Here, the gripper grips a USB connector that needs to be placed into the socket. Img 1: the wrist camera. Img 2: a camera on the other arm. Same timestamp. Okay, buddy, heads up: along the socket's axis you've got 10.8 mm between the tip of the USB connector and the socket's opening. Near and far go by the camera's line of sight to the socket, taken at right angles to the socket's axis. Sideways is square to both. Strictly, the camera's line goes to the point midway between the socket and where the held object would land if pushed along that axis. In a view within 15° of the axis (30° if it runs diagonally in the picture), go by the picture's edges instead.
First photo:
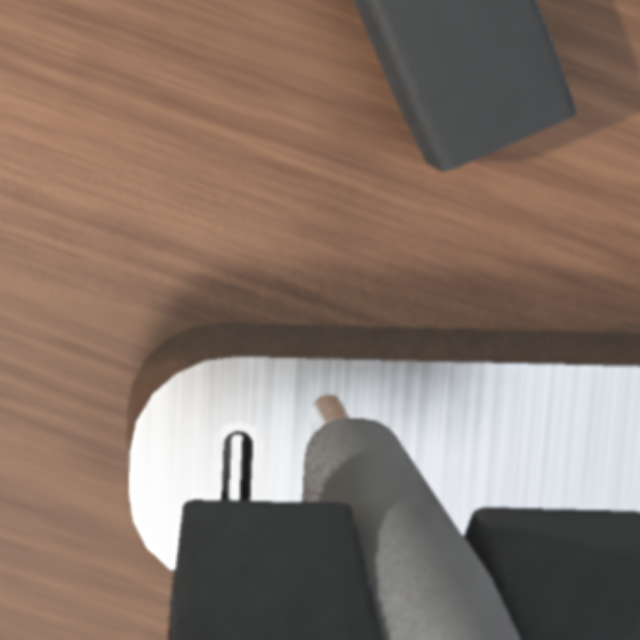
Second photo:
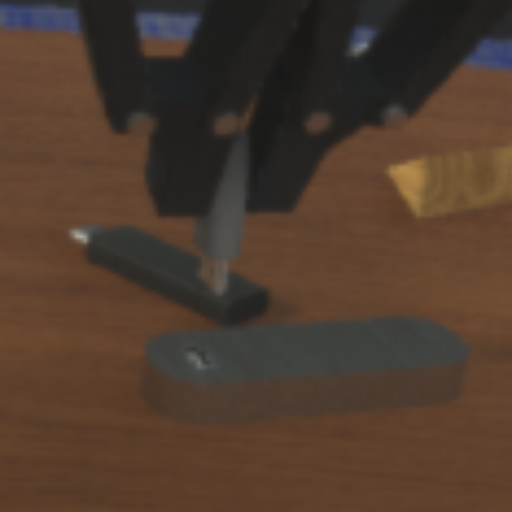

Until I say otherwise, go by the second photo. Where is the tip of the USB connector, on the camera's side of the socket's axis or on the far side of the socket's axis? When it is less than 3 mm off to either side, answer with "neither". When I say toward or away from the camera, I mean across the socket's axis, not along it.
Far side
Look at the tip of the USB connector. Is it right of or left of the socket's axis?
Right
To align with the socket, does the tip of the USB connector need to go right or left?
Left
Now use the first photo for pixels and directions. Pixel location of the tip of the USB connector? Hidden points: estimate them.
(325, 444)
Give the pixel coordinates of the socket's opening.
(236, 475)
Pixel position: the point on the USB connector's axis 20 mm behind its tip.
(406, 603)
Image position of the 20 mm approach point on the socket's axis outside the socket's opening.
(280, 617)
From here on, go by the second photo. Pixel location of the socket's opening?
(198, 357)
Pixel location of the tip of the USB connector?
(211, 283)
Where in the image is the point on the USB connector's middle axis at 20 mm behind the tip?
(222, 184)
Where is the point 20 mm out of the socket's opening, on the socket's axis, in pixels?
(209, 258)
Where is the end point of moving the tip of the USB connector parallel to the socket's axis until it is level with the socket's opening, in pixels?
(206, 335)
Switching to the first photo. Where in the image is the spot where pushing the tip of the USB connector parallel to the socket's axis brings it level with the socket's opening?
(295, 386)
